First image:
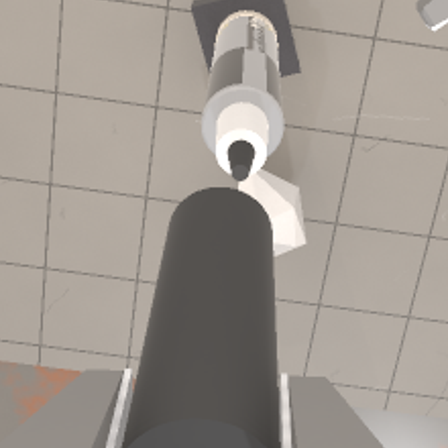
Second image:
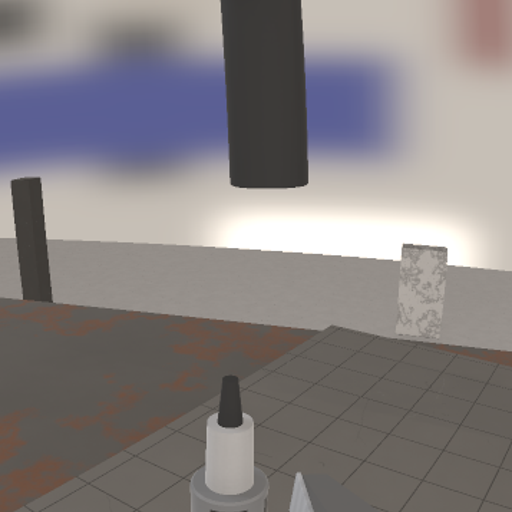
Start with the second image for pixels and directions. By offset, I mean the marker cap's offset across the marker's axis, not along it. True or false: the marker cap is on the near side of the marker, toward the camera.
True
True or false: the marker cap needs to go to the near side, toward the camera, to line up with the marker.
False
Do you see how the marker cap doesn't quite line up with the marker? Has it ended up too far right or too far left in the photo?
It's ended up too far right.
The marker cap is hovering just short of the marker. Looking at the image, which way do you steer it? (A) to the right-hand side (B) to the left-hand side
B
